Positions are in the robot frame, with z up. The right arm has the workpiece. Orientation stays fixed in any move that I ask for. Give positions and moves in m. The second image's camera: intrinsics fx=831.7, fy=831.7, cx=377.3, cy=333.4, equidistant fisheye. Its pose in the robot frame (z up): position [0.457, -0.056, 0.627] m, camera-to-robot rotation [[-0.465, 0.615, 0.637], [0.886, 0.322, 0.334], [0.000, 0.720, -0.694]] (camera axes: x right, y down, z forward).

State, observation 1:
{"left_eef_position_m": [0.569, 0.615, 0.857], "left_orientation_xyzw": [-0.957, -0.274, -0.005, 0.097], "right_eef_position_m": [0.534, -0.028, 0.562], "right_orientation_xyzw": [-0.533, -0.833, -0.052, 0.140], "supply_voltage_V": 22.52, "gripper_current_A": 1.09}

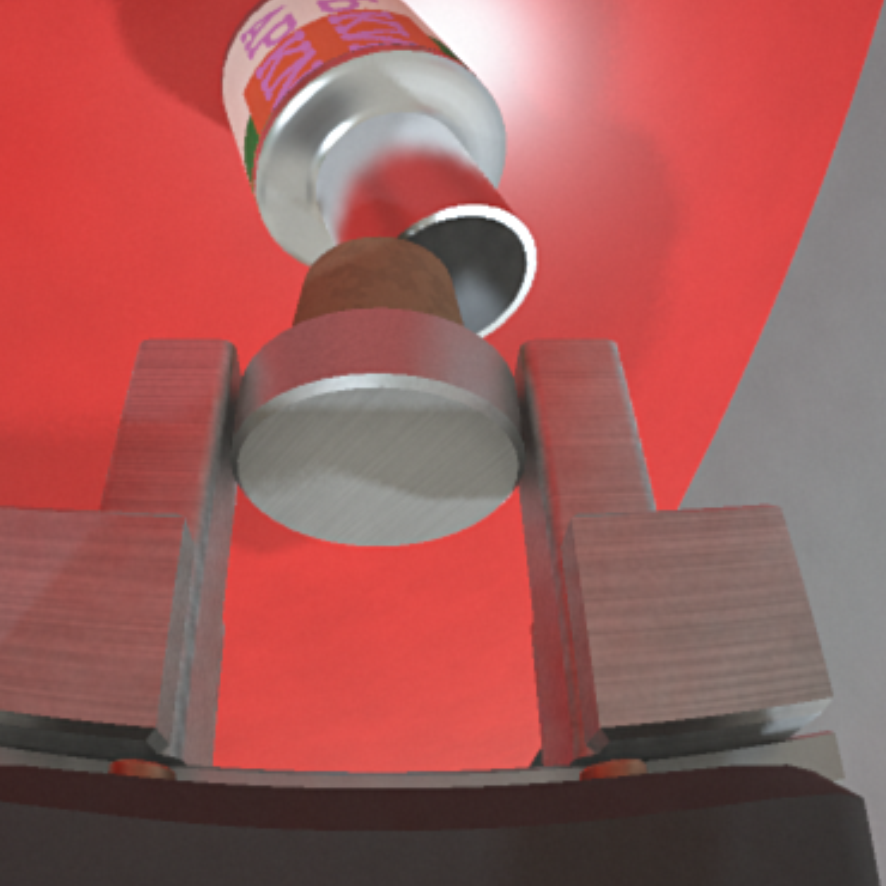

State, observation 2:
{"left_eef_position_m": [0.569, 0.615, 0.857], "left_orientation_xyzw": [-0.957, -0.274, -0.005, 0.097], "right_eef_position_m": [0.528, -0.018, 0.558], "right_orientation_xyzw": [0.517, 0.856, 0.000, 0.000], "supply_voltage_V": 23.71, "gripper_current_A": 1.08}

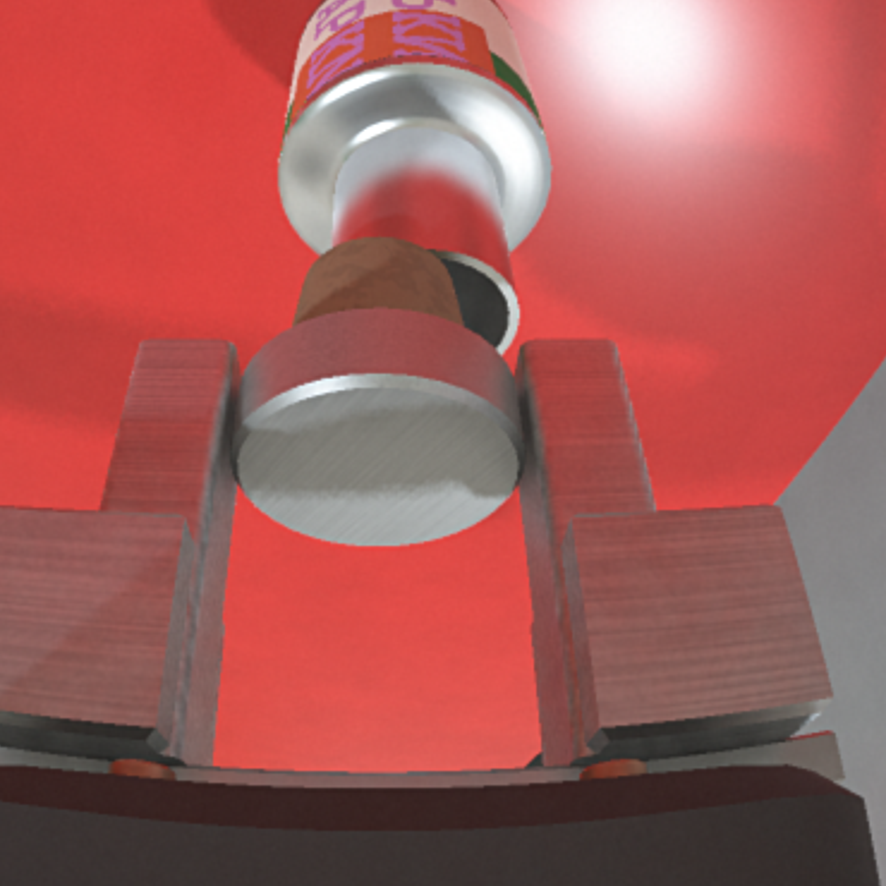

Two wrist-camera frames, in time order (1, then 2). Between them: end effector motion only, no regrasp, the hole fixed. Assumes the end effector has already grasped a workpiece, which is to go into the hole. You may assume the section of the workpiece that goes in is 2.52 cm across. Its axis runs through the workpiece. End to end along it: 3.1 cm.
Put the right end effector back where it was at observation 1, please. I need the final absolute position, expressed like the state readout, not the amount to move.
[0.534, -0.028, 0.562]
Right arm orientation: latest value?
[0.517, 0.856, 0.000, 0.000]
